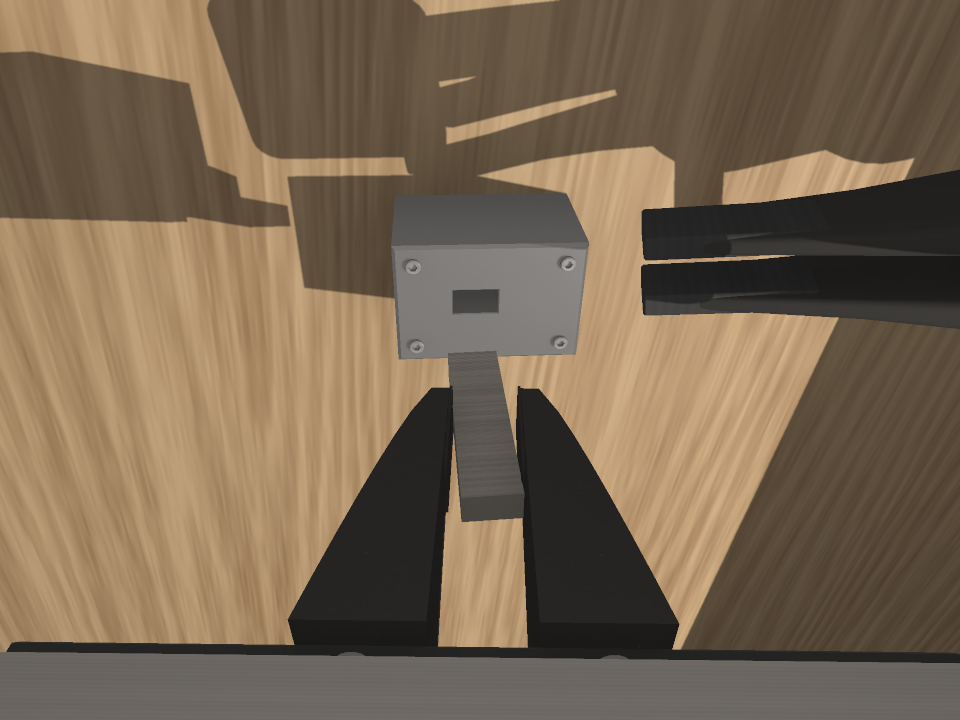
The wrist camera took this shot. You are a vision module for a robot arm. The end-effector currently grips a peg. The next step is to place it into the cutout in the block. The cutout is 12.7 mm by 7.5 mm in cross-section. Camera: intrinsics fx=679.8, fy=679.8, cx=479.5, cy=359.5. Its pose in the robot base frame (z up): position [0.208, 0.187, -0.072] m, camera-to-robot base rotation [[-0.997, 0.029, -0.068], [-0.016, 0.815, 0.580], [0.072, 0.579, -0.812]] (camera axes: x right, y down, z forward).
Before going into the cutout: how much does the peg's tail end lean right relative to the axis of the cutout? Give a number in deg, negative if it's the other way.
1
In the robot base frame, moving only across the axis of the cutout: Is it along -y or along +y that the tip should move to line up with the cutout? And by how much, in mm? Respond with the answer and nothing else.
0 mm
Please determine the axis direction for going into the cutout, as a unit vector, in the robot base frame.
[0.00, 0.00, -1.00]
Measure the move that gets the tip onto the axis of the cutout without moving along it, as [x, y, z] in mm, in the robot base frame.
[-2.7, -0.1, 0.0]
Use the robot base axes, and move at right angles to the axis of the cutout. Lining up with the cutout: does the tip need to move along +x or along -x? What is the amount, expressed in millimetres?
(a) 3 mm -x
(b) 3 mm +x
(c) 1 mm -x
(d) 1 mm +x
a
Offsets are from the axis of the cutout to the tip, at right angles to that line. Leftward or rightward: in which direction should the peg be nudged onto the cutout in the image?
Rightward
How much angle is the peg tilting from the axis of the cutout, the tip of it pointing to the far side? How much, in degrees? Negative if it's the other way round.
1
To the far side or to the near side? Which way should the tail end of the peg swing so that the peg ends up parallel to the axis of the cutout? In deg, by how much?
1° to the far side
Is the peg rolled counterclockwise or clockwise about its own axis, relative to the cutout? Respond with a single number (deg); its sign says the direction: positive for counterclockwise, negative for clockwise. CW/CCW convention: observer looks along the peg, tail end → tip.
1
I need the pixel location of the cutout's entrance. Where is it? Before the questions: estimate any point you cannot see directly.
(475, 302)
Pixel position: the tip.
(472, 362)
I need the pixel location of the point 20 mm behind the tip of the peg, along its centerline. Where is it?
(479, 414)
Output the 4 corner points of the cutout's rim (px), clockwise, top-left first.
(452, 290), (498, 289), (497, 312), (452, 314)
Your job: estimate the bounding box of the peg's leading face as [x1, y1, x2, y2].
[447, 350, 496, 374]
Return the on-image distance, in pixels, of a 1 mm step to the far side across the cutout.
3.1
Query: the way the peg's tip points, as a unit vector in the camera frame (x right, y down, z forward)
[-0.09, -0.56, 0.82]
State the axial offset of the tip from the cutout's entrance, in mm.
29
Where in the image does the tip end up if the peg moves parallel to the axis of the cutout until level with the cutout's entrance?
(465, 302)
